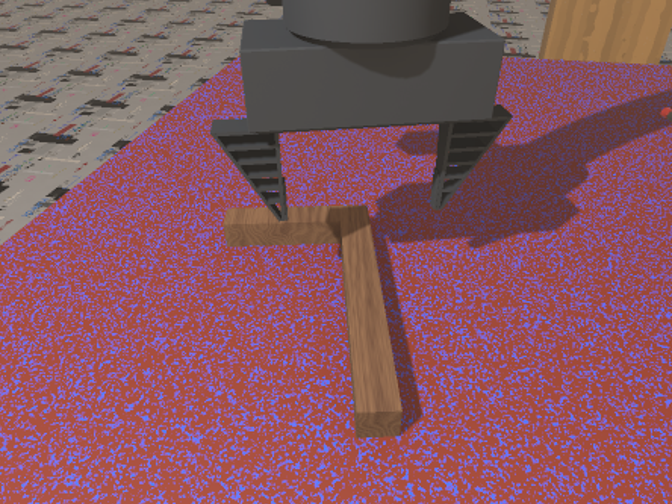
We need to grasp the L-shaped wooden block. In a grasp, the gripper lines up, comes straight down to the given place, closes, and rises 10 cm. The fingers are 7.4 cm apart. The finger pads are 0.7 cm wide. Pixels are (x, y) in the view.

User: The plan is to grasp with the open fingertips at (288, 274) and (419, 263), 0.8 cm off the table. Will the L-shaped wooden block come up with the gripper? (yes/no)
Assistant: yes
